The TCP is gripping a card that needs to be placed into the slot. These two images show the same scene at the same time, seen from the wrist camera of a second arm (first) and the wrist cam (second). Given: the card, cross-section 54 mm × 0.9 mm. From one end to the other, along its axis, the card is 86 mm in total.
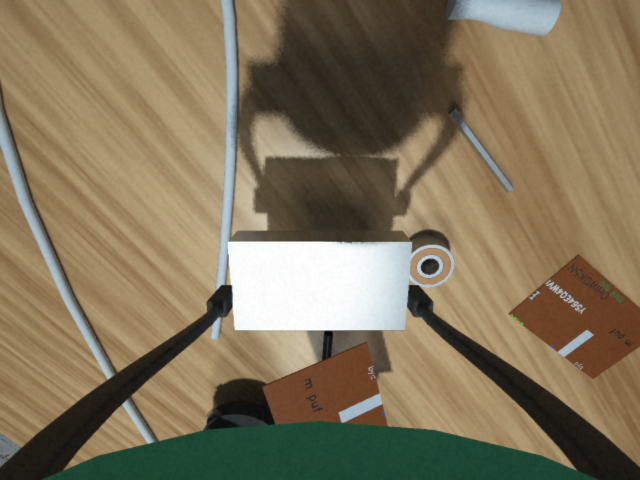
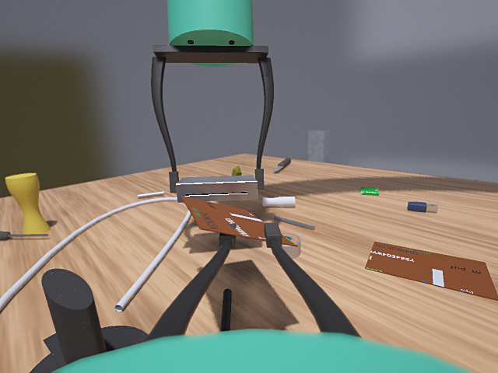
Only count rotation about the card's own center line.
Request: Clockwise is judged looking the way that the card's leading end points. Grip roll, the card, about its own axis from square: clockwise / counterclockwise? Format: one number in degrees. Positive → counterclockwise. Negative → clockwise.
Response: -17.8
